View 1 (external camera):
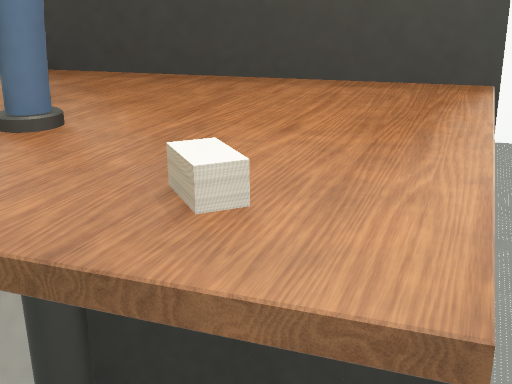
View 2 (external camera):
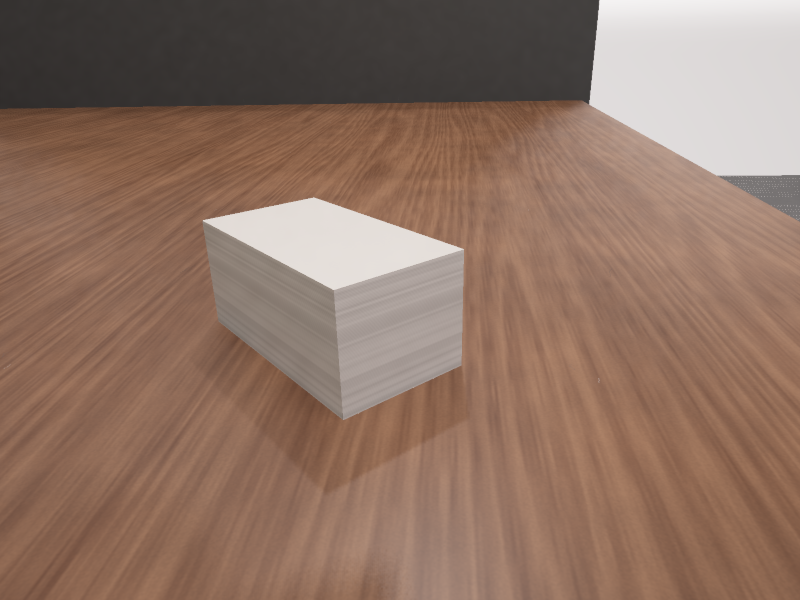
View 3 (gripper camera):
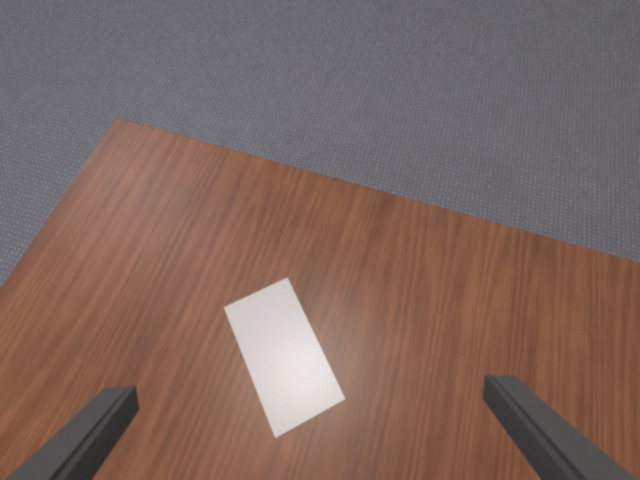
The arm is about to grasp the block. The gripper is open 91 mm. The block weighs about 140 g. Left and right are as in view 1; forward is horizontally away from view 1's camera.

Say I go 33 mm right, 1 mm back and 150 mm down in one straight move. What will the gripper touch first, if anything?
The block
